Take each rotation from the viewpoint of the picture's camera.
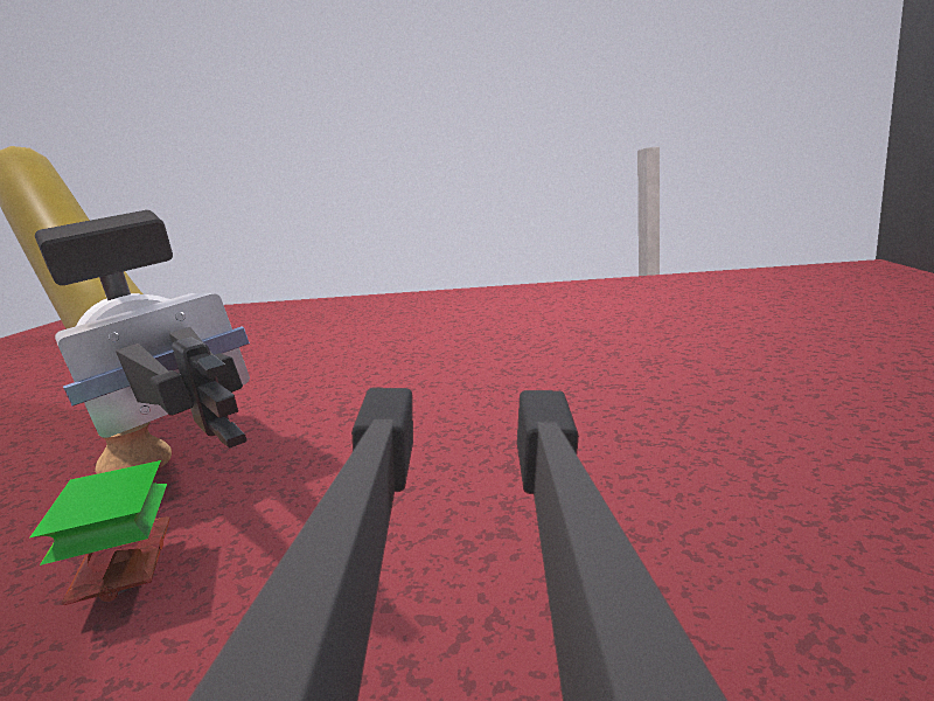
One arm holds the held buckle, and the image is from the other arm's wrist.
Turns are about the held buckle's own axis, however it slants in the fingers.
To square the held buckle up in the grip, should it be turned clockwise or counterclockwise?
Counterclockwise

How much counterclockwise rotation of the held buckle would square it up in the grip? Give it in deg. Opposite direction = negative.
4
